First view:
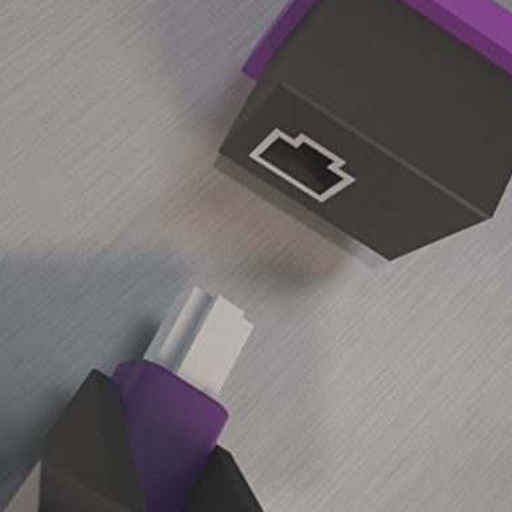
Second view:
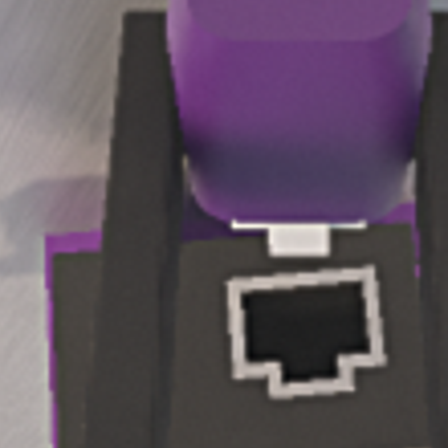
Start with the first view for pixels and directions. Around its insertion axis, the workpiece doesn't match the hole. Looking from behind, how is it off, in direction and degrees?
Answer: Clockwise by 5°

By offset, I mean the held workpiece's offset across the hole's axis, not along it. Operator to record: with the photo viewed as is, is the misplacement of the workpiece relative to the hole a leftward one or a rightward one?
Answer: Leftward

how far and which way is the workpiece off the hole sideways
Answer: 1 mm left

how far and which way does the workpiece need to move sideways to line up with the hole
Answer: 1 mm right

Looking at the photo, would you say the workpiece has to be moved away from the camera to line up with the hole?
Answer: No

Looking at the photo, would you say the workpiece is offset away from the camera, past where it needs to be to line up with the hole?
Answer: Yes
